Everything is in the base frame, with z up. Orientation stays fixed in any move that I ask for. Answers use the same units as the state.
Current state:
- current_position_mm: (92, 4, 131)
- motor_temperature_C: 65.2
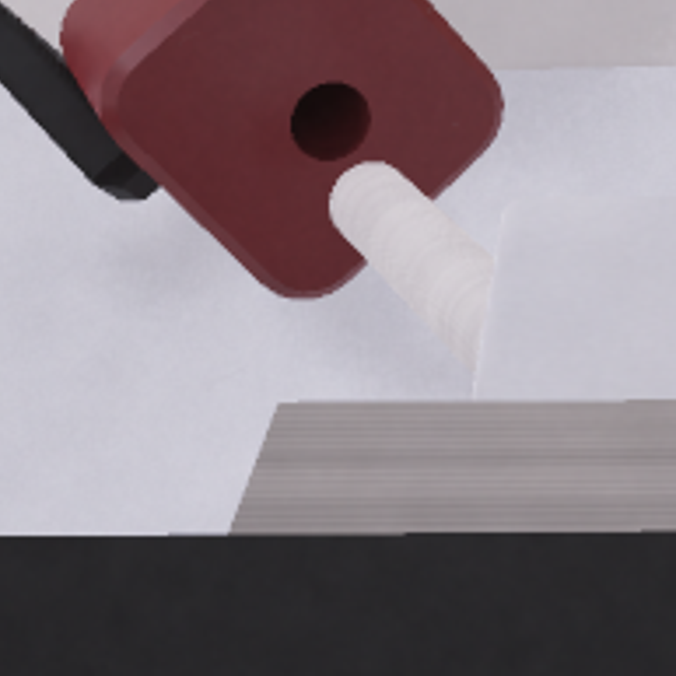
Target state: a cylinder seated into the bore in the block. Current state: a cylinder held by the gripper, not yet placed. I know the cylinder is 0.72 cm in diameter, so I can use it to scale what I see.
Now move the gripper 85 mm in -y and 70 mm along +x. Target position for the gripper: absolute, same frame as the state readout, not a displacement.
(162, -81, 131)

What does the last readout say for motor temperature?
65.2 C
